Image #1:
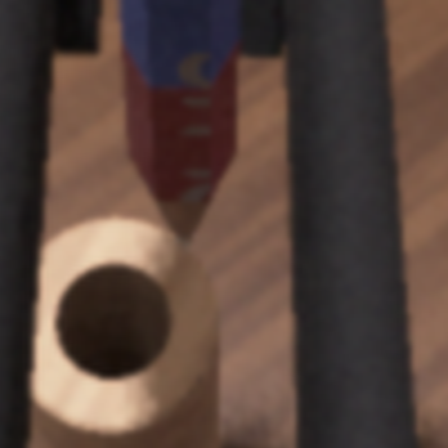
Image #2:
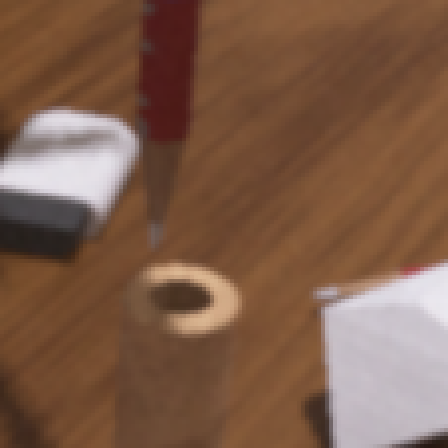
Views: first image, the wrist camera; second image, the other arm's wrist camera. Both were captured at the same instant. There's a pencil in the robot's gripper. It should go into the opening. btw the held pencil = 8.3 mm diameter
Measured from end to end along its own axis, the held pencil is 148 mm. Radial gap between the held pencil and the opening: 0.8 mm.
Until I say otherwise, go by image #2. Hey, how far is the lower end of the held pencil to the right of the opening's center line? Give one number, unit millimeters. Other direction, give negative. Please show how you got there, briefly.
Bottom at (154,247), opening at (181,296)
Gap along the axis ≈ 11.1 mm
Pushed straight in, it lands at (149,311)
Its miss has a component of 30.1 px left
Scale that way ≈ 6.73 px/mm
Offset = 30.1 / 6.73 = 4.5 mm
Answer: -4.5
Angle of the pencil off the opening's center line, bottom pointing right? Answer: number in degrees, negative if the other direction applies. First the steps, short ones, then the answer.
Bottom at (154,247)
30 mm back along its center line: (168,49)
If it were straight, that would be at (169,49)
The difference has a component of 0.4 px left
At about 7.69 px/mm, that's 0.4 / 7.69 = 0.1 mm
Its tail end leans asin(0.1 / 30) = 0° that way
Answer: 0
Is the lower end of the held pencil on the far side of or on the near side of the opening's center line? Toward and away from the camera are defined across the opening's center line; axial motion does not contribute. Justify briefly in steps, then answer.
Image #2: bottom at (154,247), opening at (181,296)
Image #1: bottom at (184,245), opening at (113,320)
Let g be the gap along the axis, d the offset away from image #2's camera, and s the offset to the right in image #2
s ≈ -4.5 mm
In image #2 it looks 6.7 mm out along the axis: 0.84 g + 0.55 d + 0.01 s = 6.7
In image #1 it looks 5.1 mm out along the axis: 0.33 g - 0.8 d + 0.5 s = 5.1
Solving: g = 11.1 mm, d = -4.6 mm
Answer: near side
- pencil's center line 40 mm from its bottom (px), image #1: (179,31)
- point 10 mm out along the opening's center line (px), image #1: (109,277)
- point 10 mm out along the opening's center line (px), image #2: (186,239)
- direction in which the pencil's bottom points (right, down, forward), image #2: [-0.05, 0.73, 0.68]
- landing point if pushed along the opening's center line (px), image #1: (185,294)
